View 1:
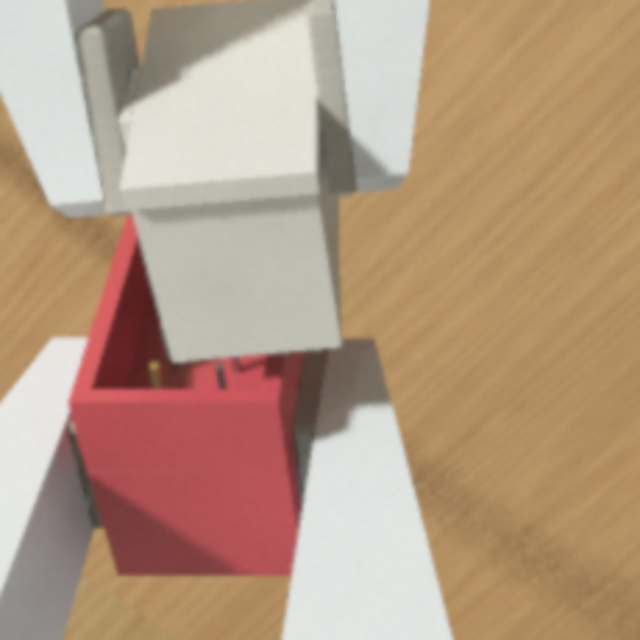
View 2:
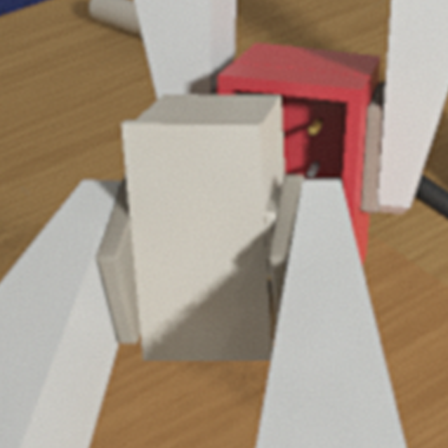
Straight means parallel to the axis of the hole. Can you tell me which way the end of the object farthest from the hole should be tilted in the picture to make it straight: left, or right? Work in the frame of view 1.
Right

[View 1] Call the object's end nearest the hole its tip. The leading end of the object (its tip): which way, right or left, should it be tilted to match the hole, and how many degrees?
Left, 2.3°

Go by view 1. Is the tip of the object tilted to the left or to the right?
The tip is tilted to the right.

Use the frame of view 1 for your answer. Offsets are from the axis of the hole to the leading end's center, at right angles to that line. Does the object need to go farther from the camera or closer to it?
Farther from the camera, by 2.0 mm.

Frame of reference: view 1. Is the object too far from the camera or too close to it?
Too close to the camera, by 2.0 mm.

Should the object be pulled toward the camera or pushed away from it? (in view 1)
pushed

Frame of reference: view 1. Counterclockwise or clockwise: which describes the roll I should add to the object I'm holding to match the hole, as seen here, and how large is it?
Clockwise, 5.3°.

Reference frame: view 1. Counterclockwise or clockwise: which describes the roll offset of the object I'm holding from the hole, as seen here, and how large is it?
Counterclockwise, 5.3°.

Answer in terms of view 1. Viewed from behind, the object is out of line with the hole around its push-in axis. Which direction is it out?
Counterclockwise

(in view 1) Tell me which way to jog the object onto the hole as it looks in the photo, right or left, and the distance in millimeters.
Left, 6.2 millimeters

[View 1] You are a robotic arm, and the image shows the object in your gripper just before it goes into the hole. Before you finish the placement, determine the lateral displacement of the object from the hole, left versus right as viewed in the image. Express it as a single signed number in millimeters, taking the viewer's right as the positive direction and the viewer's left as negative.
+6.2 mm
